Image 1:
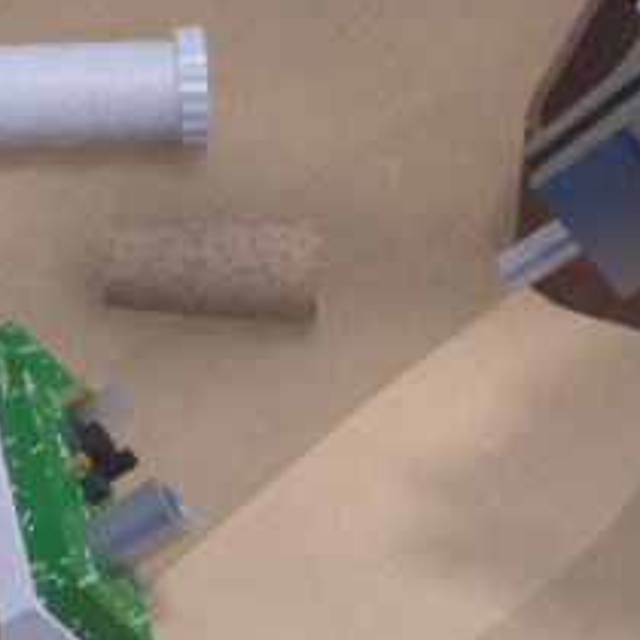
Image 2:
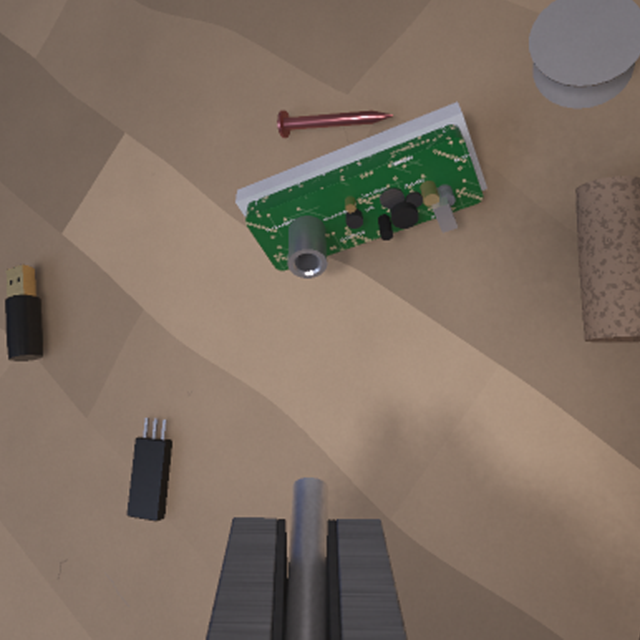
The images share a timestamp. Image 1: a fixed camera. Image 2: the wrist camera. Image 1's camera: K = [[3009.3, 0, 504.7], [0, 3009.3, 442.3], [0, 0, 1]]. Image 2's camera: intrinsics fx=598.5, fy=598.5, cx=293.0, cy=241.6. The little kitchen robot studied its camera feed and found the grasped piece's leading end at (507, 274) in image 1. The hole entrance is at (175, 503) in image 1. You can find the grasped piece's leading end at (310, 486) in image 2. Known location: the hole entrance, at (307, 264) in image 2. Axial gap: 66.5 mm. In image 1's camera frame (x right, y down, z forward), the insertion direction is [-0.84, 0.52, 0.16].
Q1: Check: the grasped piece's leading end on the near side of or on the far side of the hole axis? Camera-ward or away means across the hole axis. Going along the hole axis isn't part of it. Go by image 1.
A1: near side

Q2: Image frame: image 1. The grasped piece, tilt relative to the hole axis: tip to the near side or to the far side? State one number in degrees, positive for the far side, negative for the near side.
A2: 2.6

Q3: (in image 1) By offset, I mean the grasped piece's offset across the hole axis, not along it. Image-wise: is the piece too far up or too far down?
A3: Too far up

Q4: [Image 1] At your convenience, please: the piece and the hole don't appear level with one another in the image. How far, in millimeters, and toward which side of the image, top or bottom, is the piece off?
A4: Toward the top, 3 mm

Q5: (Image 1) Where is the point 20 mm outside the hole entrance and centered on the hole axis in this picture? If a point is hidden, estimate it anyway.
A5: (276, 440)

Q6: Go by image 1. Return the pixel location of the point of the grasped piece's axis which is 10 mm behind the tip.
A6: (560, 241)

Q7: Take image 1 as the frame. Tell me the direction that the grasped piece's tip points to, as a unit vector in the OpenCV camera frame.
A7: [-0.83, 0.52, 0.20]

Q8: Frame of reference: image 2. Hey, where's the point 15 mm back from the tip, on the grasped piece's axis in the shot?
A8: (307, 569)

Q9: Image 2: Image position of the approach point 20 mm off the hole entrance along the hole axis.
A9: (308, 317)

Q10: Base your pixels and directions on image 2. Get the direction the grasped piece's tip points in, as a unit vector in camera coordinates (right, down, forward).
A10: [0.05, -0.63, 0.78]

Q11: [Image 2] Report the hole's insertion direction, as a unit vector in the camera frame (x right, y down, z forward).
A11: [0.01, -0.65, 0.76]

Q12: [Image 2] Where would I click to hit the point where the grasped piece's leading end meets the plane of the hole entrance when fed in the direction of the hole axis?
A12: (307, 255)

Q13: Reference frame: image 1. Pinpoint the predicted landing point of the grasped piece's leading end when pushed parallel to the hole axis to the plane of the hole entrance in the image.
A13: (163, 489)
